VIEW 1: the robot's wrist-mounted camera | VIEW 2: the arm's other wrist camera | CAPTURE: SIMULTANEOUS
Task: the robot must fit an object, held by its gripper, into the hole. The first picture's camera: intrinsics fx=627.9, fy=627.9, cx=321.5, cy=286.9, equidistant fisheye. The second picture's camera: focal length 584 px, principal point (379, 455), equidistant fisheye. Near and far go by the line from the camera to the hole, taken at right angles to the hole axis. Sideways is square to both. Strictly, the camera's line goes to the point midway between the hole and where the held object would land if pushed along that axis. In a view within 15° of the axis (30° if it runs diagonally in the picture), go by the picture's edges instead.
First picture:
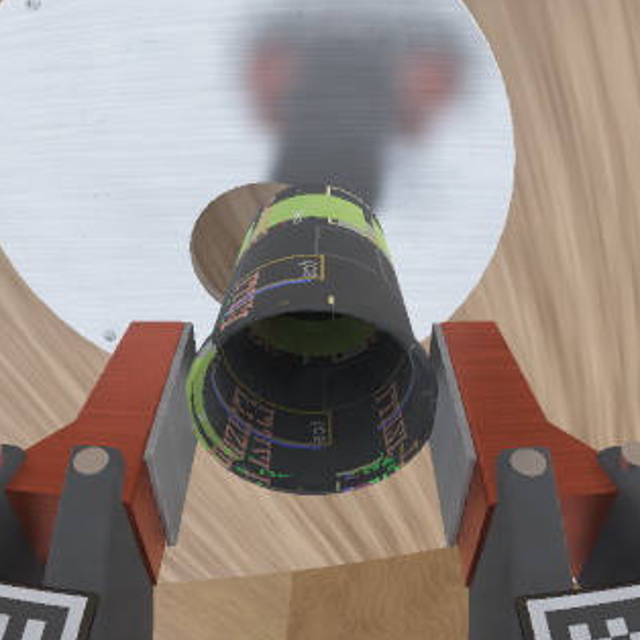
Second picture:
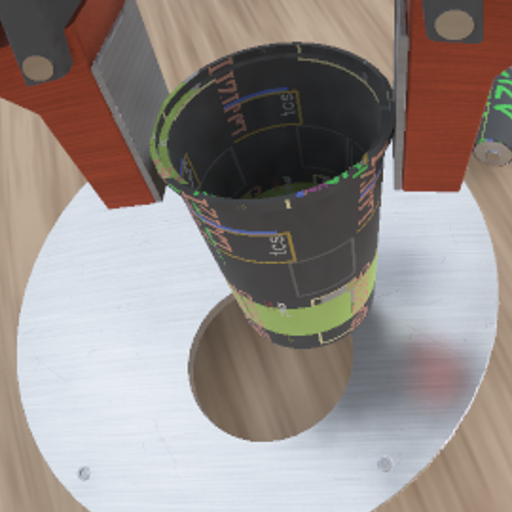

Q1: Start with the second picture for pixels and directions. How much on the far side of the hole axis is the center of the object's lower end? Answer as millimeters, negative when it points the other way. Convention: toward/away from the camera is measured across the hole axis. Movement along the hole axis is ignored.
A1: 4
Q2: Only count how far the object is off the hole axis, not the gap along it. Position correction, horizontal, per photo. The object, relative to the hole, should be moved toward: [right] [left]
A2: Left
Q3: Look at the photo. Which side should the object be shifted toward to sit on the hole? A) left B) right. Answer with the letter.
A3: A
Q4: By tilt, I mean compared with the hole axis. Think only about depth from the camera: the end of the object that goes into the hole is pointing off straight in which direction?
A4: Toward the camera
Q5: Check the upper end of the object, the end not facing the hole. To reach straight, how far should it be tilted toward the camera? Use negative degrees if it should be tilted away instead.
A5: 3.0°
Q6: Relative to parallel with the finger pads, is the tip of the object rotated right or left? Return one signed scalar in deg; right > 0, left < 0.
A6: 0.0
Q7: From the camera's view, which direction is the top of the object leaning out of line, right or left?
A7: Right
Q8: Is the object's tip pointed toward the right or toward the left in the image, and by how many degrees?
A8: Toward the left, 6.2°
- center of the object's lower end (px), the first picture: (315, 248)
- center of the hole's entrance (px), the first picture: (272, 258)
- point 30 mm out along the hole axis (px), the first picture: (255, 329)
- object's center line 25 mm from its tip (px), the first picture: (314, 303)
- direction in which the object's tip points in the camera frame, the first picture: [0.00, -0.50, 0.86]
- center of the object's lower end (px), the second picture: (307, 288)
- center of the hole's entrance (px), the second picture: (267, 357)
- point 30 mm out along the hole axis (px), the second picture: (234, 314)
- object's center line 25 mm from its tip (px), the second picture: (294, 227)
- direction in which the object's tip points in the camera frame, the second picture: [0.00, 0.25, 0.97]
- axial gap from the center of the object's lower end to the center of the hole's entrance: 14 mm
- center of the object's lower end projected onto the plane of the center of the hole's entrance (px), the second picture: (316, 310)
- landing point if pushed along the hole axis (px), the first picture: (319, 218)
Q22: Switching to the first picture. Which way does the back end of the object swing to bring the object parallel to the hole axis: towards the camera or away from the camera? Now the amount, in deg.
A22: 6.4 deg away
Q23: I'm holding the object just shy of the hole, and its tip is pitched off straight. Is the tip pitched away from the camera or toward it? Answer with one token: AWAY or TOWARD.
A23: AWAY
